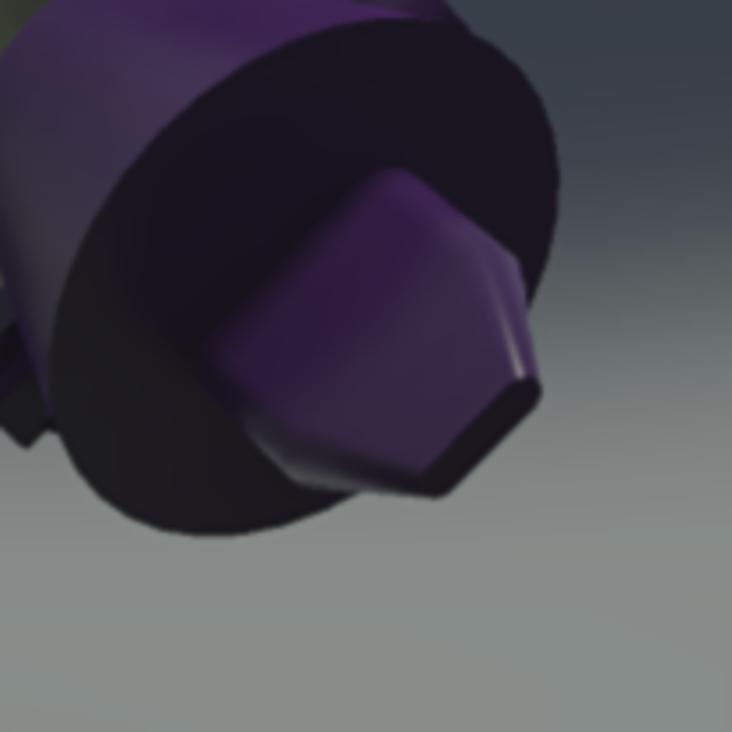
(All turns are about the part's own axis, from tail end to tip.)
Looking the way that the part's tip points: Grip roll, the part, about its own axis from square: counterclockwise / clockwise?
counterclockwise
